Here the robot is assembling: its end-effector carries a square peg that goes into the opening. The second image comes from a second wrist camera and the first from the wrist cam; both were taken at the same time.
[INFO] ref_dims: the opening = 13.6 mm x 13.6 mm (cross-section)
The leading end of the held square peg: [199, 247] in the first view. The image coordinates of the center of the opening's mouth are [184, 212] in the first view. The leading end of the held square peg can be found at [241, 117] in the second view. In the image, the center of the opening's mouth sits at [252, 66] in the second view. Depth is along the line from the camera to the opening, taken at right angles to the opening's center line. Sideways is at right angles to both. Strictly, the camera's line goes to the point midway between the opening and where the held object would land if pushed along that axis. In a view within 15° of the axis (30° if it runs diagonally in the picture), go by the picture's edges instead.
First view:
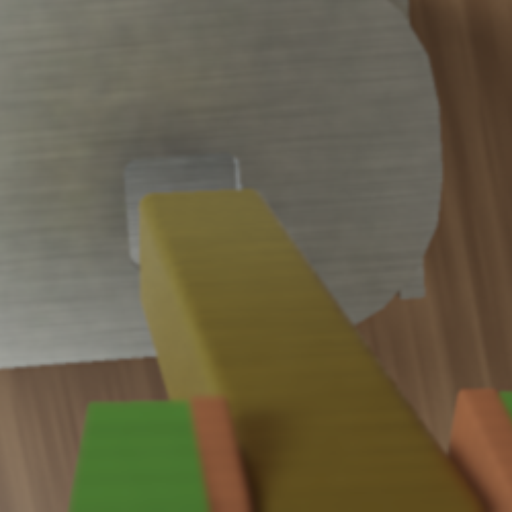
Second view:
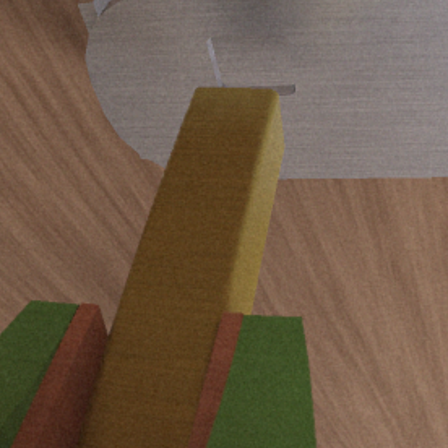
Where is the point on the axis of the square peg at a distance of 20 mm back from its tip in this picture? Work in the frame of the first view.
[243, 339]
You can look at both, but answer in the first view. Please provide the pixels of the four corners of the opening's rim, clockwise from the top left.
[123, 160], [237, 151], [245, 263], [131, 272]
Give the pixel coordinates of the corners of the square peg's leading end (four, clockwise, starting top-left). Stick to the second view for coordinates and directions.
[199, 87], [274, 89], [280, 145], [211, 142]
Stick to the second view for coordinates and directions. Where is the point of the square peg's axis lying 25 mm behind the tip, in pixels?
[205, 245]
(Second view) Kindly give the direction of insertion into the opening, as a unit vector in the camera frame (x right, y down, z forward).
[0.03, -0.75, 0.66]
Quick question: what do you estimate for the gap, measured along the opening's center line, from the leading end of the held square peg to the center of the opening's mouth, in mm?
11.9
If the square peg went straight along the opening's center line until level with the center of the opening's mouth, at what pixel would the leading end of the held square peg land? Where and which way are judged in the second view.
[252, 66]
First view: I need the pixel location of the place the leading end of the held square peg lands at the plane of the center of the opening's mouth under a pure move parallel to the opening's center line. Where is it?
[184, 213]
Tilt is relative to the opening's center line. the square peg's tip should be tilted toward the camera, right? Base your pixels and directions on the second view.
yes
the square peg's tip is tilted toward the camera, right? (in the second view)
no
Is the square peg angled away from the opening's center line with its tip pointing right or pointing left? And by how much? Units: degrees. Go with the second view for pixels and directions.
3 degrees right
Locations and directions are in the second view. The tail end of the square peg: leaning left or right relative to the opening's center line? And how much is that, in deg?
3 degrees left
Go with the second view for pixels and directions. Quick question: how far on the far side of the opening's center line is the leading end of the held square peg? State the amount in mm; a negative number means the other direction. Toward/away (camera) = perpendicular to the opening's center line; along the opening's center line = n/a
-0.1
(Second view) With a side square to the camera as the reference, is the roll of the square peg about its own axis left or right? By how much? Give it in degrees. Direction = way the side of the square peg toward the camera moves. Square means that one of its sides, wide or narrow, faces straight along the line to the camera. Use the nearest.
19 degrees left
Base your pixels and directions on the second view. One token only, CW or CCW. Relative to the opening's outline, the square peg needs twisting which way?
CCW
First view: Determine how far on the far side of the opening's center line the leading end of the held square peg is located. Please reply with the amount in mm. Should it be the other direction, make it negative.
+0.1
